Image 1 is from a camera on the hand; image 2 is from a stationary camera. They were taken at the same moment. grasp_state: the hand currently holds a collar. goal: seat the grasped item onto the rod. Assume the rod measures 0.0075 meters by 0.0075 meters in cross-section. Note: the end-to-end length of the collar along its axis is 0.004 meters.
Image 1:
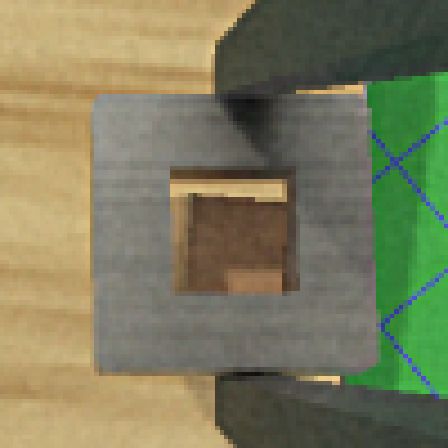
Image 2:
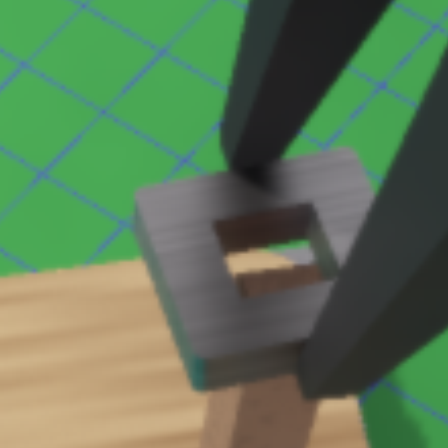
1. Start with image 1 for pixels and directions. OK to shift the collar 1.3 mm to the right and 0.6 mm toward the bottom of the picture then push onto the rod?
No. Tilt the collar's back end 10° toward the bottom of the picture, pivoting on its leading end. Twist it 5° clockwise, as seen from its back end. Then make that move, and slide it straight on.
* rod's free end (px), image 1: (240, 249)
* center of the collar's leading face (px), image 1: (225, 241)
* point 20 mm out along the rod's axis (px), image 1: (288, 251)
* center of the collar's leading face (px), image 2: (272, 287)
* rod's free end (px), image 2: (287, 302)
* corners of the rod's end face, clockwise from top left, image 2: (242, 274), (316, 264), (332, 330), (257, 340)
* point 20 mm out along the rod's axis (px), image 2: (323, 156)
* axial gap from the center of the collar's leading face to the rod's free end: 1.9 mm
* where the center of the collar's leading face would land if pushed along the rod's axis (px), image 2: (269, 299)
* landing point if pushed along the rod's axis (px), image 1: (222, 241)
